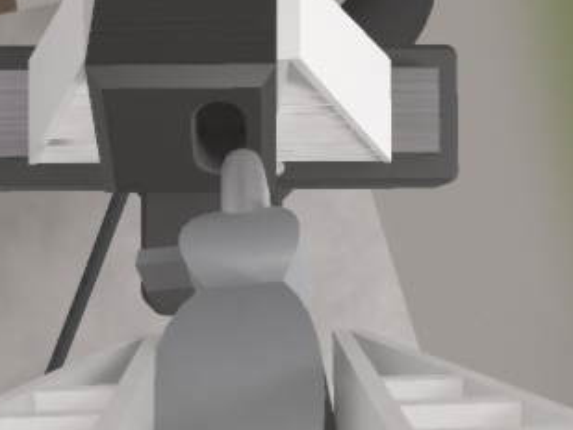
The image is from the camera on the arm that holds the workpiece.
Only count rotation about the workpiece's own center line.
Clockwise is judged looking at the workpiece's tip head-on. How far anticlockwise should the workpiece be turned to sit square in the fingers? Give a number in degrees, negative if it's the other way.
8
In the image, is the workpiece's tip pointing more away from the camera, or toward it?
away
